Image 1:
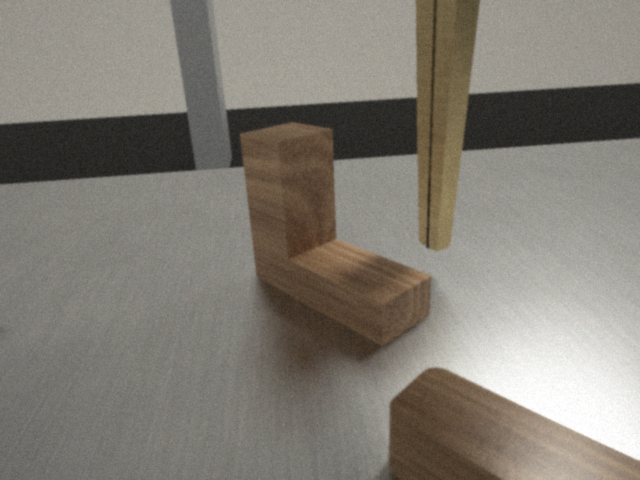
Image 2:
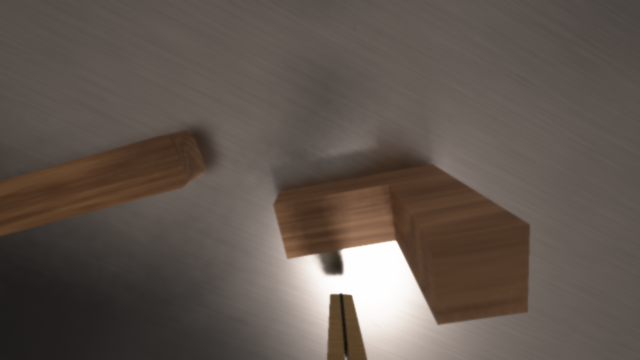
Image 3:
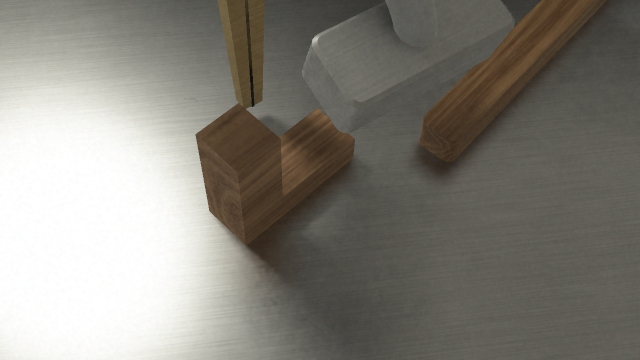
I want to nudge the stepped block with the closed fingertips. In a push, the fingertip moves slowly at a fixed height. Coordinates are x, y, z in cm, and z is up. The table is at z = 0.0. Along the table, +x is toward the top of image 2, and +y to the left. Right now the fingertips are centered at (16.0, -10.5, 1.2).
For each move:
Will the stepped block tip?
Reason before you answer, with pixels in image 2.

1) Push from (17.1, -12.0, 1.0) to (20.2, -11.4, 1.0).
Center of mass: (395, 220)
Path: (372, 277) to (362, 218)
The push is 1.0 cm up, and the edge of the base is 1.5 cm past the center of mass.
Tipping takes table friction over about 1.5, and most tables have less.
Answer: No
